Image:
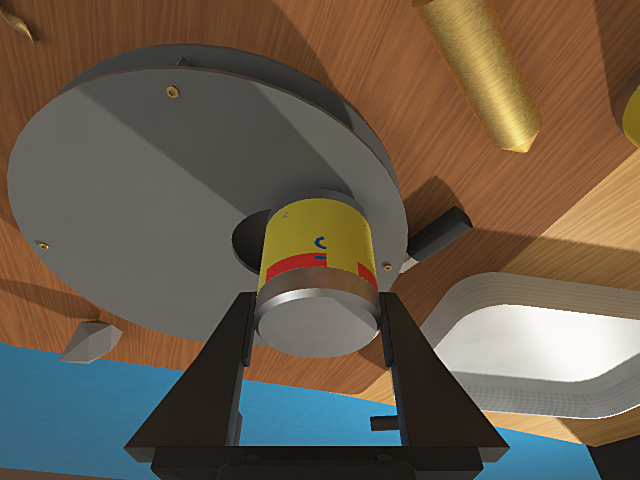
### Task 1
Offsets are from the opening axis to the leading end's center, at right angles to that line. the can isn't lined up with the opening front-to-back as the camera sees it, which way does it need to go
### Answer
back, away from the camera

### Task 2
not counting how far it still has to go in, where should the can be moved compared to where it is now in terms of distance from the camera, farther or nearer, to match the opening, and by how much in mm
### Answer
farther, 20 mm

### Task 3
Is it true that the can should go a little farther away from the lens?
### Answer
Yes

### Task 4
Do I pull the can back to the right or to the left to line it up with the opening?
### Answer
left

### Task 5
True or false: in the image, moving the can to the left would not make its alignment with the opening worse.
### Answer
True
